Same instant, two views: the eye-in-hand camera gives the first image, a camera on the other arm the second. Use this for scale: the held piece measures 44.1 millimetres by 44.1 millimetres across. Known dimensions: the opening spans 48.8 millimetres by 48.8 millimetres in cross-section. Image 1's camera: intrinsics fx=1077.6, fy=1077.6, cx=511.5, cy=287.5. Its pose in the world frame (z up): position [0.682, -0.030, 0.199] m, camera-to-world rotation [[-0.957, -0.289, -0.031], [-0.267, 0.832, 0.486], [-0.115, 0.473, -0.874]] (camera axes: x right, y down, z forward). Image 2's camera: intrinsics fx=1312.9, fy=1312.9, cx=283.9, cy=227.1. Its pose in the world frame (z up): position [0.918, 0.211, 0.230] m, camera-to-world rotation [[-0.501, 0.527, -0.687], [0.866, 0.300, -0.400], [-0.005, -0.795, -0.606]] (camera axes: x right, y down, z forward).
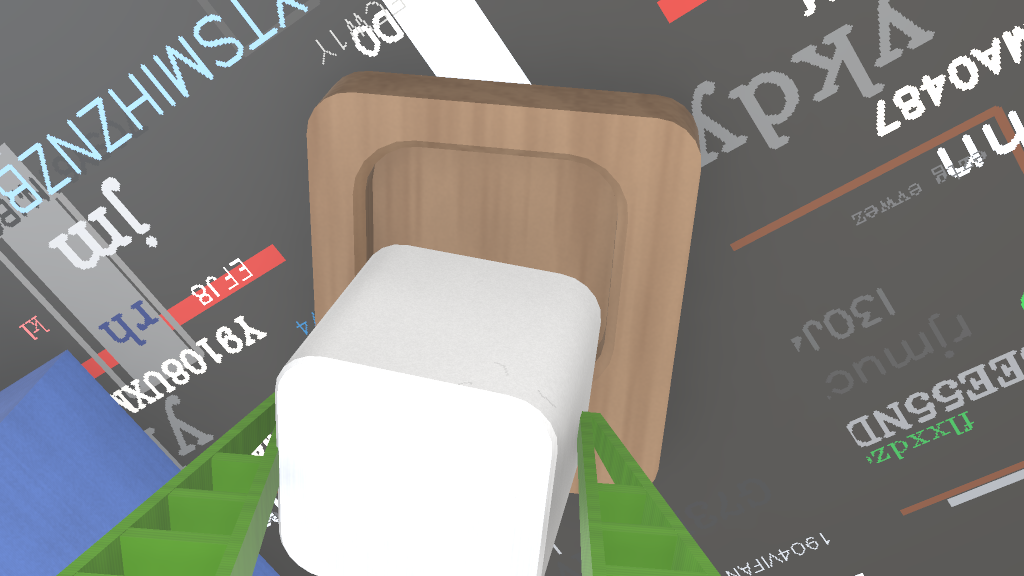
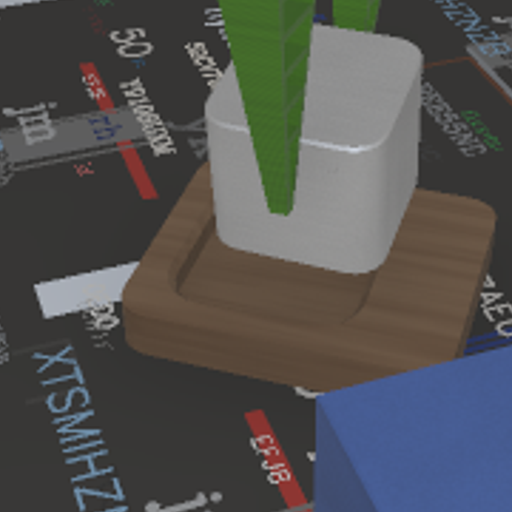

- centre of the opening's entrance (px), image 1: [486, 273]
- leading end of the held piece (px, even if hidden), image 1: [476, 361]
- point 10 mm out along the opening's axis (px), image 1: [479, 298]
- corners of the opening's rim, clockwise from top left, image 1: [361, 145], [622, 169], [599, 389], [366, 365]
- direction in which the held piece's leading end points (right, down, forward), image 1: [0.23, -0.46, 0.86]
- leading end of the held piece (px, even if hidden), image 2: [318, 204]
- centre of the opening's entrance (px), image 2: [282, 251]
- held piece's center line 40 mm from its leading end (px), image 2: [315, 80]
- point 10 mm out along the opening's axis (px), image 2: [282, 221]
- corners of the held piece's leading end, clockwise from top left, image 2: [268, 137], [420, 167], [375, 279], [211, 243]
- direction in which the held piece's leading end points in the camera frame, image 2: [0.04, 0.72, 0.69]
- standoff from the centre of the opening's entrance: 17 mm
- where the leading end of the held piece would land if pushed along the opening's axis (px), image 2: [318, 256]
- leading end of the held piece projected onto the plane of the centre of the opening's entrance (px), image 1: [488, 316]

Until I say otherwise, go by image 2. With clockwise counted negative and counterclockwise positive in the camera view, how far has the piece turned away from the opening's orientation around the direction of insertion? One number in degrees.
-2°

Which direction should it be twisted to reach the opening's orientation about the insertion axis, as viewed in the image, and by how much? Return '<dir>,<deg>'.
counterclockwise,2

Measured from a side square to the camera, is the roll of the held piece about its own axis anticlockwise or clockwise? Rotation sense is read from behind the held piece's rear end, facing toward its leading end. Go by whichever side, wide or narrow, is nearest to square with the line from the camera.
clockwise

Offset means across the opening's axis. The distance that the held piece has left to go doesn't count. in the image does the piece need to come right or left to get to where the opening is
left

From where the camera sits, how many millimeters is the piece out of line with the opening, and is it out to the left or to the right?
9 mm, to the right

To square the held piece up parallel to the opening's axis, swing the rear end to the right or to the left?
right

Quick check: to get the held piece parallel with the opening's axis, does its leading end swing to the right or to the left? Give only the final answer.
left

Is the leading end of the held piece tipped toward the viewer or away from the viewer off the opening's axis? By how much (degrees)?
away, 7°

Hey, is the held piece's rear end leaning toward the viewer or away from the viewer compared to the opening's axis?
toward

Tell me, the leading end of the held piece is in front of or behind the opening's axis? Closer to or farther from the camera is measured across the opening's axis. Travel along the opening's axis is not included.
in front

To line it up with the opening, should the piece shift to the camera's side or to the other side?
the other side

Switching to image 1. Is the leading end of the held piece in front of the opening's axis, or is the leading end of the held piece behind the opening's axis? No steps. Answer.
behind

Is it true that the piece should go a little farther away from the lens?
No
